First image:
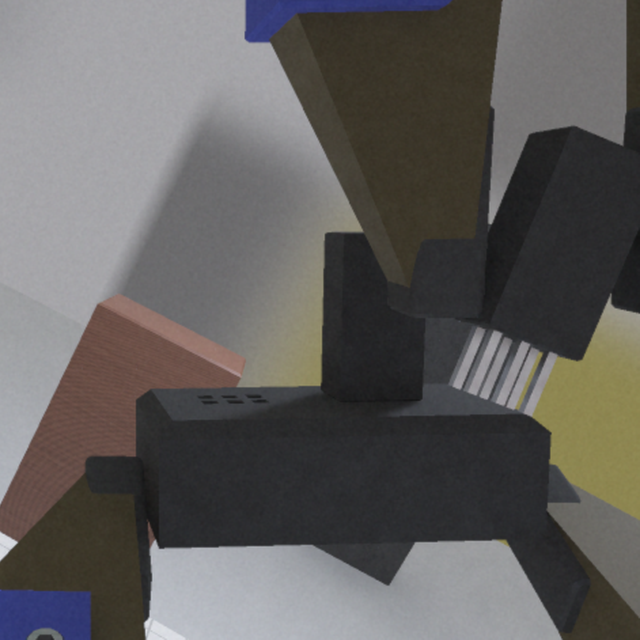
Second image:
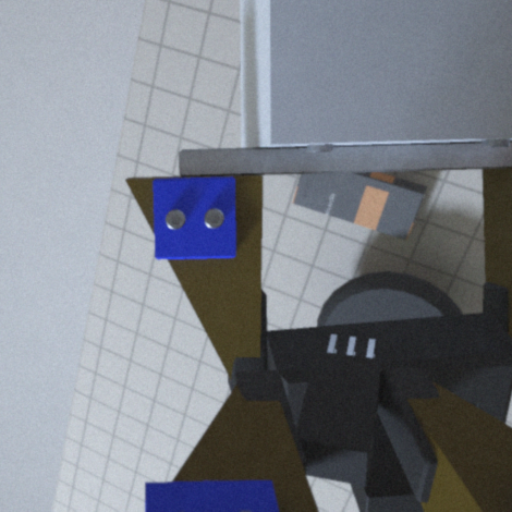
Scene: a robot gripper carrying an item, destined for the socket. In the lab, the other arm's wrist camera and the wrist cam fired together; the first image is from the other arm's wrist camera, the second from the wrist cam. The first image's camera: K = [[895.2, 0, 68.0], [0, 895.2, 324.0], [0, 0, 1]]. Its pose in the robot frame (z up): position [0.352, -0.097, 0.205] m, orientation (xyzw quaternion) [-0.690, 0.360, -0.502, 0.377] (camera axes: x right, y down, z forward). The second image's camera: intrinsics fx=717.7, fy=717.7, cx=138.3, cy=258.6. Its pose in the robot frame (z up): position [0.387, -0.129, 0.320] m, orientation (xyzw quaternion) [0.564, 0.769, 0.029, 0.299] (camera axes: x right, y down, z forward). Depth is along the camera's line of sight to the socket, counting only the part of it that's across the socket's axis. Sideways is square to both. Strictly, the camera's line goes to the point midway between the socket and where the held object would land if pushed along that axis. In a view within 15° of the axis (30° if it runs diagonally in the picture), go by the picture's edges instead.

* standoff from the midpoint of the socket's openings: 4 mm
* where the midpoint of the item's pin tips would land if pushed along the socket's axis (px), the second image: [346, 332]
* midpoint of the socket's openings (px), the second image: [455, 415]
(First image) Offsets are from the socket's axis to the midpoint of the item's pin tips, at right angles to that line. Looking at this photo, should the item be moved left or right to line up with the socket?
It should be moved left.
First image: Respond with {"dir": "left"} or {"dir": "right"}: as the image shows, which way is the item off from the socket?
{"dir": "right"}
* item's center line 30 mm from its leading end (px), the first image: [594, 151]
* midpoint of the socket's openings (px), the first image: [232, 399]
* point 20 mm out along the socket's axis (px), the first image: [234, 256]
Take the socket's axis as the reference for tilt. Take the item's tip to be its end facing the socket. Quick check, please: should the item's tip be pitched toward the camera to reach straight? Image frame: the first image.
No
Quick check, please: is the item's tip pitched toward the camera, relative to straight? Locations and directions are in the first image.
Yes
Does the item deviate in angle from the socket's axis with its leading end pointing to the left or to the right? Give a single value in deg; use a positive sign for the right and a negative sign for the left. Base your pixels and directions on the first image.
-20
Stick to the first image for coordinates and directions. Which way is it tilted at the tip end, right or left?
left
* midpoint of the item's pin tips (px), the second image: [352, 346]
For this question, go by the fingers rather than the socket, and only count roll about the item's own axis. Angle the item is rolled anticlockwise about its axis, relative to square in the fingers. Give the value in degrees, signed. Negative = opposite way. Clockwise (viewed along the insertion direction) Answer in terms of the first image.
7
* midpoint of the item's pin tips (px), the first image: [489, 400]
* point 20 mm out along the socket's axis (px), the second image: [496, 488]
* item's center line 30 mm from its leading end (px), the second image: [330, 461]
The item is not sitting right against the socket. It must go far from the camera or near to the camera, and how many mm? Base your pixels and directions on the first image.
Far from the camera, by 14 mm.
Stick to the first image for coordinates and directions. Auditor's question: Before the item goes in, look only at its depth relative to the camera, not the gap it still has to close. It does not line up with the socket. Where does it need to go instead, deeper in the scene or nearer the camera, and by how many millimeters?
Deeper in the scene, 14 mm
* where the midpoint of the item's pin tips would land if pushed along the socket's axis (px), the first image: [487, 437]
